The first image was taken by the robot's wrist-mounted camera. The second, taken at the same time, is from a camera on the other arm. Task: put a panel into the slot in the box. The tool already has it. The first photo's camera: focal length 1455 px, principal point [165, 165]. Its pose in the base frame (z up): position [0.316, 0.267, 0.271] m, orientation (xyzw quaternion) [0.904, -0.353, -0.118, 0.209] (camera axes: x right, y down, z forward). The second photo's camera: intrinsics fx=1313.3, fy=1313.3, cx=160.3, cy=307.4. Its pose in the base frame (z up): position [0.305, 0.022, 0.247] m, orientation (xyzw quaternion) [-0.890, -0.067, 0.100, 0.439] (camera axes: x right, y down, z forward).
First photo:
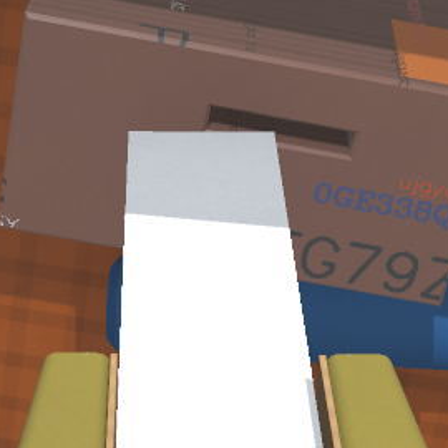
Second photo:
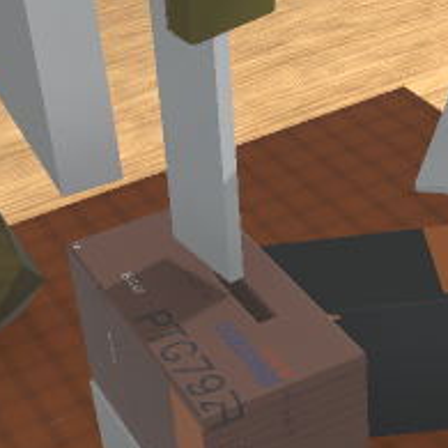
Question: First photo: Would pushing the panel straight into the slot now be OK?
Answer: Not yet. Swing the panel's back end 4° left, pivoting on its leading end. Roll it 9° clockwise, as seen from its back end. Move the panel 9.8 mm right. Then push it straight in.
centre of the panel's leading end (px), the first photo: [201, 141]
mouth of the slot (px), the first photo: [280, 132]
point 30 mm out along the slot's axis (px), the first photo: [281, 257]
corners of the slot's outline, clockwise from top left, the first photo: [211, 107], [355, 134], [349, 157], [206, 130]
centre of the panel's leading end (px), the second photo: [207, 257]
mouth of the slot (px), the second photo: [242, 292]
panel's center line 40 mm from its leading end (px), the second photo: [191, 64]
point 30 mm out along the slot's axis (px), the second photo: [226, 146]
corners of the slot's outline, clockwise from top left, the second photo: [211, 270], [226, 265], [274, 315], [258, 321]
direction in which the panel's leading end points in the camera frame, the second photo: [0.09, 0.76, 0.65]
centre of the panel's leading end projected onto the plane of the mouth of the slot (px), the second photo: [209, 269]
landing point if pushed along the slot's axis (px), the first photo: [202, 131]
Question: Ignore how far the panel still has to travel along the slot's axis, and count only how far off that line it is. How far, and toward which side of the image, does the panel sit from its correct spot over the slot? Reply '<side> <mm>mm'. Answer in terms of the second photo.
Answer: left 5.4mm
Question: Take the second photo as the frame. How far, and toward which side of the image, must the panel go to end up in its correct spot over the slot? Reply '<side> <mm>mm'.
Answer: right 5.4mm
